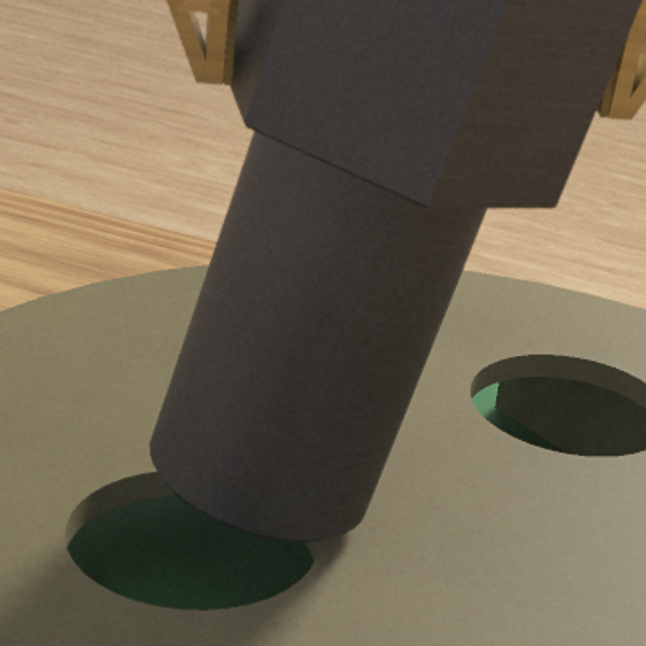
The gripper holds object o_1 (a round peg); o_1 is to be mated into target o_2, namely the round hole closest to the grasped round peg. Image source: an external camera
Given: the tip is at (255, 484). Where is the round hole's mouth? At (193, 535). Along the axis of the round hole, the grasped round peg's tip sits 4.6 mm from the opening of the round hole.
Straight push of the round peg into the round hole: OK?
No. Swing the round peg's top 13° left and 2° to the near side, pivoting on its tip. Shift the round peg 7.6 mm left and 6.5 mm to the near side. Then guide it straight in.
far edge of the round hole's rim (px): (200, 470)
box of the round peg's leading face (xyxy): [158, 430, 350, 542]
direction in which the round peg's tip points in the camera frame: [-0.36, 0.85, 0.39]
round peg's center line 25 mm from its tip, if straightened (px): (271, 318)
